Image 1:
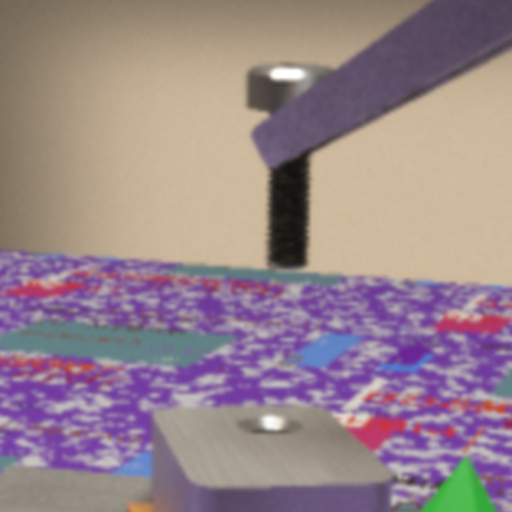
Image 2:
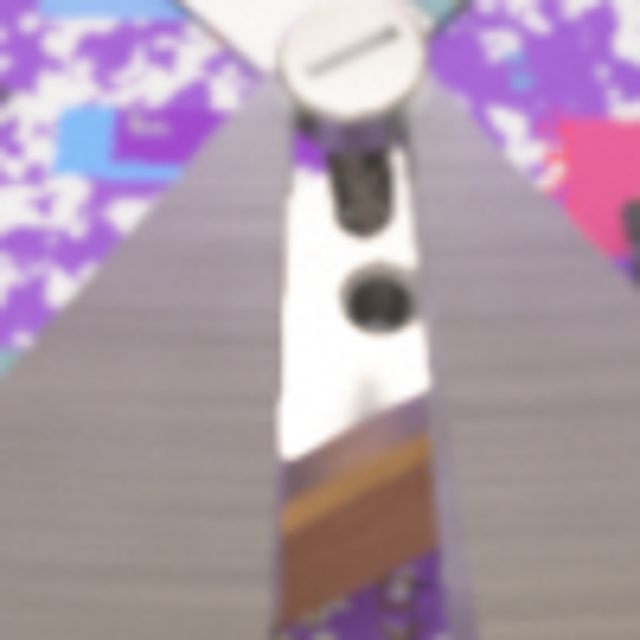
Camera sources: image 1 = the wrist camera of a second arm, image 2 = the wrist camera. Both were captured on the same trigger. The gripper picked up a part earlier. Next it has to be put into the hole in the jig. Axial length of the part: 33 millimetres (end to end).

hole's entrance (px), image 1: (269, 425)
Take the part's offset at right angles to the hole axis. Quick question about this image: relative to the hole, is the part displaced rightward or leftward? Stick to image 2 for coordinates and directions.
It's displaced leftward.
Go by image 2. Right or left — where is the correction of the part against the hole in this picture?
Right
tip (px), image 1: (287, 265)
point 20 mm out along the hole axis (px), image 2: (385, 230)
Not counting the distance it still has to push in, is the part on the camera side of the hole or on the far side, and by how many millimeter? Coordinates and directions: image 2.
On the camera side, 3.5 mm.
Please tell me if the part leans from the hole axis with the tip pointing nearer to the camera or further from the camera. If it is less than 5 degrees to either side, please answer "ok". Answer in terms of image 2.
ok
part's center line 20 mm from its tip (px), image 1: (289, 149)
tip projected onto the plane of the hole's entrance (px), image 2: (357, 320)
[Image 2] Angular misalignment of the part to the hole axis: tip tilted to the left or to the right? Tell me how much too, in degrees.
right, 3 degrees
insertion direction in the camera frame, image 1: [-0.02, 0.93, 0.37]
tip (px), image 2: (363, 214)
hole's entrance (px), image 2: (380, 298)
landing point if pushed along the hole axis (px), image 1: (281, 430)
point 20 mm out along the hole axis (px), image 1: (272, 318)
